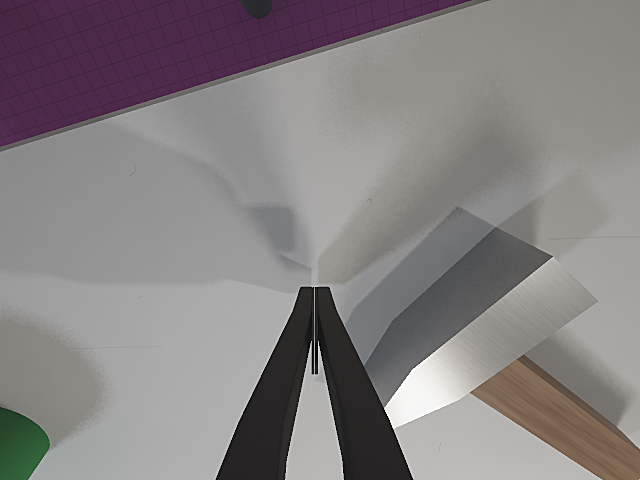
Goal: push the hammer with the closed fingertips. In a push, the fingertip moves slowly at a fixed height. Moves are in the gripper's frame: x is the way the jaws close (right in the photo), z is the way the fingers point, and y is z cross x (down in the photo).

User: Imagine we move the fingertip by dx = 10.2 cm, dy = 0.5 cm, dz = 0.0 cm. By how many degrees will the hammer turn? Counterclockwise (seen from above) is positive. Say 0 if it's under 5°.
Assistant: -33

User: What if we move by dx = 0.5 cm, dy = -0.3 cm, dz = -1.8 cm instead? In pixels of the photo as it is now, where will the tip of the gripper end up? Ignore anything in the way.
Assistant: (327, 322)

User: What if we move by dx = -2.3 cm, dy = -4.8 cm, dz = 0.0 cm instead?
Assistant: (254, 192)
